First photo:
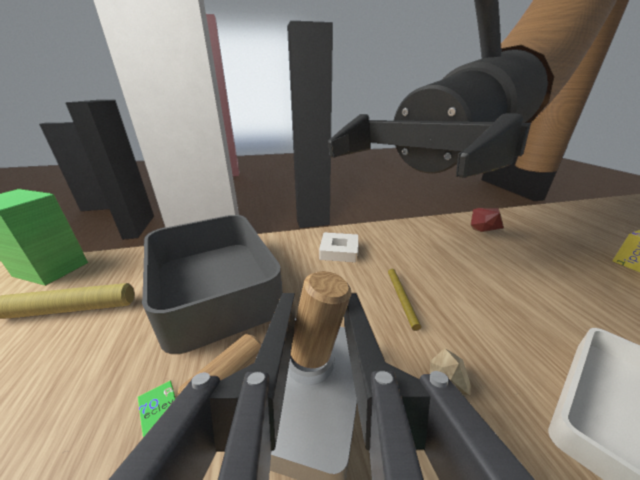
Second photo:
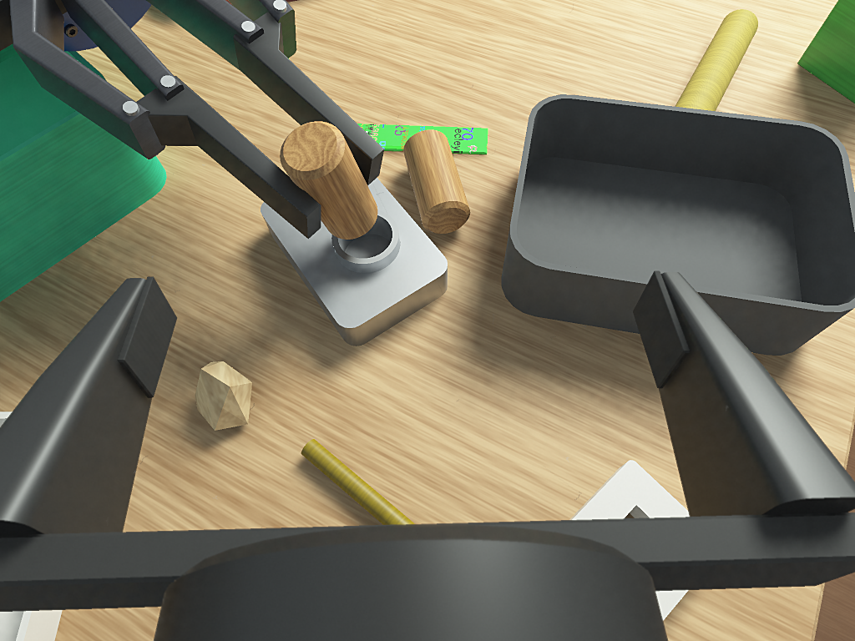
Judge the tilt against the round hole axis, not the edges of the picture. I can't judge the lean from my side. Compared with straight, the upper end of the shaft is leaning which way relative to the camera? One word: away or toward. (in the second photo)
toward
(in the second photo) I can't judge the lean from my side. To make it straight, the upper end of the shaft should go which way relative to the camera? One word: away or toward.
away
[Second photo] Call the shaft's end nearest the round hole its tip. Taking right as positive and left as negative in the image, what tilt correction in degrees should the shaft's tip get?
-9°
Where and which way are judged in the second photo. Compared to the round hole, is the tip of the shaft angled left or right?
Right.
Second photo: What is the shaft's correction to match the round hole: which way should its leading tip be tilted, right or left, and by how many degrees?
Left, 9 degrees
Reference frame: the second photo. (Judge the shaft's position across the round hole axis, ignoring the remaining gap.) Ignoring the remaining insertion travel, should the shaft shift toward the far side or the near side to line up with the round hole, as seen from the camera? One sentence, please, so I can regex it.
It should shift toward the near side.
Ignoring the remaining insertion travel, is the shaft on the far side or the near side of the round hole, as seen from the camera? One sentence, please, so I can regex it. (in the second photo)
It is on the far side.
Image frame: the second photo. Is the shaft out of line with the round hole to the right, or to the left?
left
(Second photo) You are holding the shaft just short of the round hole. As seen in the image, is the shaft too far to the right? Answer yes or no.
No
